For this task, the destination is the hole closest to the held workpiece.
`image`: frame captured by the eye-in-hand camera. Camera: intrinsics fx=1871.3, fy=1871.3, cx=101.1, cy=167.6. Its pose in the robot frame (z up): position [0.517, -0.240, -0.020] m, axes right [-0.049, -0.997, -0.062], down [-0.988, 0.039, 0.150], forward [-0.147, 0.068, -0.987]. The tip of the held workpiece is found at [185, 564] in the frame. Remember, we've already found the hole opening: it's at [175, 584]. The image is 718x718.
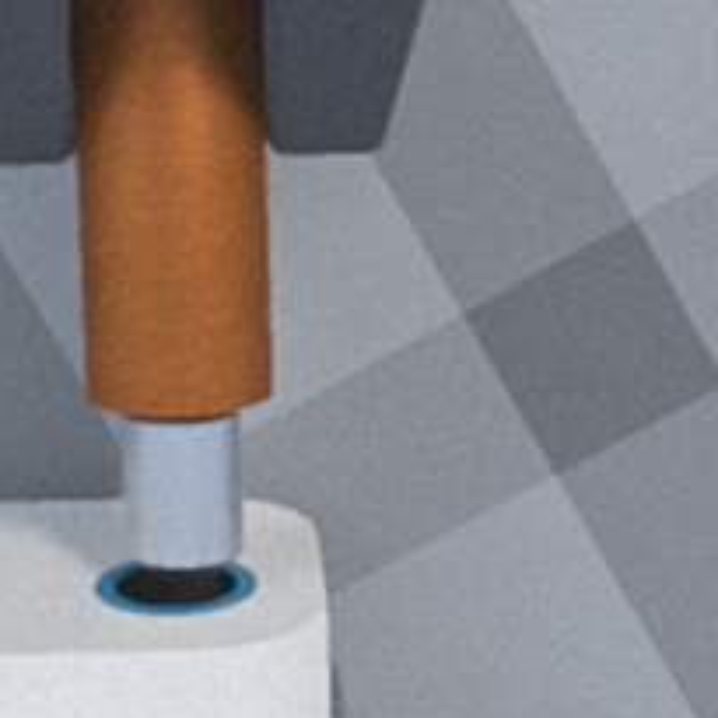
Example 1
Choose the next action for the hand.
Move the held workpiece 1 mm left. Then push it straight in.
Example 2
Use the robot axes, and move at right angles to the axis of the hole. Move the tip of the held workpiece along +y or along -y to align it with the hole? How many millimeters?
1 mm +y
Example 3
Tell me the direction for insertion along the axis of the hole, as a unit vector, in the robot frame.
[-1.00, 0.00, 0.00]
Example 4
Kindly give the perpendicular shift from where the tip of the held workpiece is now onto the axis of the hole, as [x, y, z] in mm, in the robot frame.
[0.0, 0.9, 0.0]
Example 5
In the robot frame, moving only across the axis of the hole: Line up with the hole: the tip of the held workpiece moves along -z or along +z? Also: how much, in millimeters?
0 mm
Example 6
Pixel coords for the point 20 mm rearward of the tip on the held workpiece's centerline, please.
[176, 317]
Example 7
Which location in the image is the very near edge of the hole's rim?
[176, 608]
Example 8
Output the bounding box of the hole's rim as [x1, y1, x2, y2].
[112, 562, 237, 608]
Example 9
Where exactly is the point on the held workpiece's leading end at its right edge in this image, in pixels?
[226, 563]
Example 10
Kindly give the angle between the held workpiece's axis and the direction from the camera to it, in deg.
71
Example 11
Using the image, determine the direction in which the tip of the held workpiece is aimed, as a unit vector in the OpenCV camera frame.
[0.04, 0.99, 0.12]
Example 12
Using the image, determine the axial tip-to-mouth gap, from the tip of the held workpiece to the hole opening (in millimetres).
2
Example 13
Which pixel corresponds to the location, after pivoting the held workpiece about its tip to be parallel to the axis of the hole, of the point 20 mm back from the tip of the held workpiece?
[174, 319]
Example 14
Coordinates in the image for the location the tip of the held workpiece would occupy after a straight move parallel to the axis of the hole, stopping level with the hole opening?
[186, 584]
